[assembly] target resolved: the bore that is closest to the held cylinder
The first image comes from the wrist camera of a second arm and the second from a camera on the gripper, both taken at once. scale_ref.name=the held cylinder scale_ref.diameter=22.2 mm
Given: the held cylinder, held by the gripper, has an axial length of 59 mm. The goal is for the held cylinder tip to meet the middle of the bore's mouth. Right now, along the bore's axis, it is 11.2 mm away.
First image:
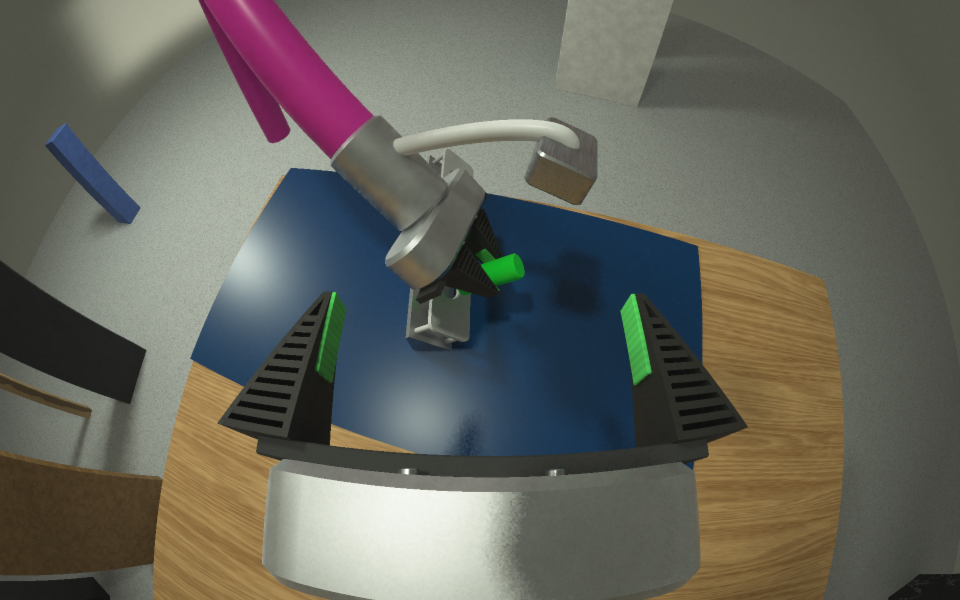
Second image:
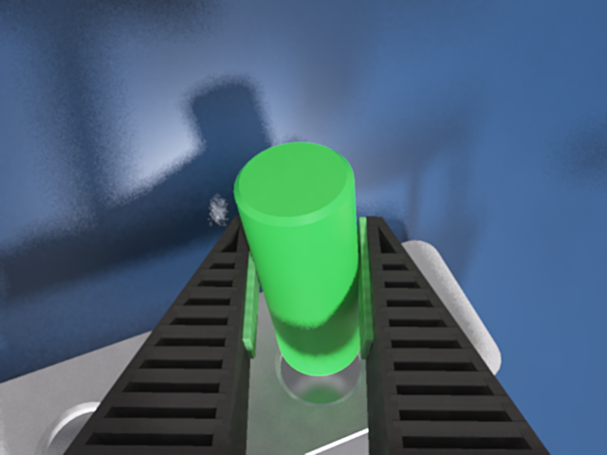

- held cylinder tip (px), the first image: [461, 284]
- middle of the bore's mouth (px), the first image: [450, 286]
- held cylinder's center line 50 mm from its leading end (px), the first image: [509, 268]
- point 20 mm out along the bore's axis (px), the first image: [466, 279]
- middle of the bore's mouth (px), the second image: [320, 361]
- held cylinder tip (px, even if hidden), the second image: [320, 338]
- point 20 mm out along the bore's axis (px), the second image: [319, 333]
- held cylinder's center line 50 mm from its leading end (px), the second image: [298, 210]
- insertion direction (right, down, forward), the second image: [0.04, 0.57, 0.82]
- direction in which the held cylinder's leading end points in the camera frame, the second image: [0.11, 0.66, 0.74]
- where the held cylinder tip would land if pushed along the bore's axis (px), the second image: [320, 353]
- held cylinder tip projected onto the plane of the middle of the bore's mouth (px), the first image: [452, 287]
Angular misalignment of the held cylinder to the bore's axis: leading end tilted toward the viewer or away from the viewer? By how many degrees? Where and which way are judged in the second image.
toward, 7°
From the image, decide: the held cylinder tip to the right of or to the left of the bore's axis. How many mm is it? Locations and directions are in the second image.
0 mm
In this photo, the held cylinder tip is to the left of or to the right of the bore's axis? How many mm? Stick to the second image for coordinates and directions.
0 mm
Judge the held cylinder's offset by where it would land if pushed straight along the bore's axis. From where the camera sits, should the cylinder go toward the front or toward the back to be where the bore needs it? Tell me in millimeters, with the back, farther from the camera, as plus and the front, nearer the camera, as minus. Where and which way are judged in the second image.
-2 mm
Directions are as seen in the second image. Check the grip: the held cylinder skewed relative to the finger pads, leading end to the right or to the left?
right
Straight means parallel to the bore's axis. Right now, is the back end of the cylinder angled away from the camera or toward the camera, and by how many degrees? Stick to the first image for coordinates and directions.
Away from the camera, 7 degrees
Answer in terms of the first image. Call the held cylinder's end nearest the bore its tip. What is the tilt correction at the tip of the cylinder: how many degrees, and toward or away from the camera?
7° away from the camera
